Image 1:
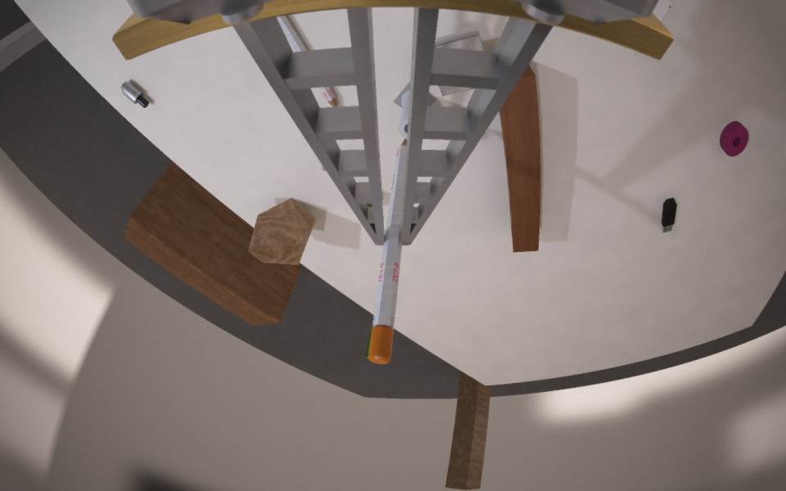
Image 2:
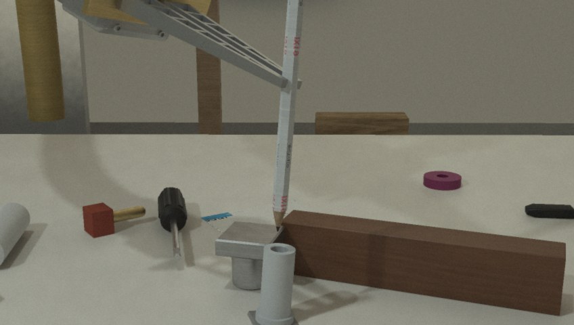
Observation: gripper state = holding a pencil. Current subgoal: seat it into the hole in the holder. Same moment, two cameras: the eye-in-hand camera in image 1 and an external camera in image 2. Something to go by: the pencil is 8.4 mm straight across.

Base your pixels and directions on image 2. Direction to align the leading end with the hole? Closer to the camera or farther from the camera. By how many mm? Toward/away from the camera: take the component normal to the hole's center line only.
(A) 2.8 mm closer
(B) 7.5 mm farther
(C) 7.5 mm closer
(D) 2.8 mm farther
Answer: D

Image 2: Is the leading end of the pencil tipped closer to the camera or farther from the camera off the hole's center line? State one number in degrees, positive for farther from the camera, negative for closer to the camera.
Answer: -1

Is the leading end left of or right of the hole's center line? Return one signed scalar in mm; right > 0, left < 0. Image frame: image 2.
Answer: -1.8

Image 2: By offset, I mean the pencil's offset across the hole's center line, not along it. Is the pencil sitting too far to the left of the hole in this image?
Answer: Yes
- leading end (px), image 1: [405, 139]
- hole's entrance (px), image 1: [411, 129]
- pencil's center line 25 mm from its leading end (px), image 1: [402, 163]
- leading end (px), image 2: [277, 231]
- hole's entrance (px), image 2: [279, 248]
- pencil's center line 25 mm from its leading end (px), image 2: [281, 186]
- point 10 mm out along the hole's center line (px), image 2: [281, 231]
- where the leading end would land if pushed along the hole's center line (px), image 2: [276, 250]
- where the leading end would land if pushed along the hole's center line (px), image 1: [406, 129]

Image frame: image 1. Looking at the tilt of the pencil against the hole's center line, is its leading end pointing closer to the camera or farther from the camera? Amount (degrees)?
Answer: 1 degree farther

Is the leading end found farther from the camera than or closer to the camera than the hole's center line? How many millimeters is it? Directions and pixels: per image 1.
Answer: 0.6 mm farther

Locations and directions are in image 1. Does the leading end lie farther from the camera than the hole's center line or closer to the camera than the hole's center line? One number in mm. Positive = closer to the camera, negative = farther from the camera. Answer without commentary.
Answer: -0.6
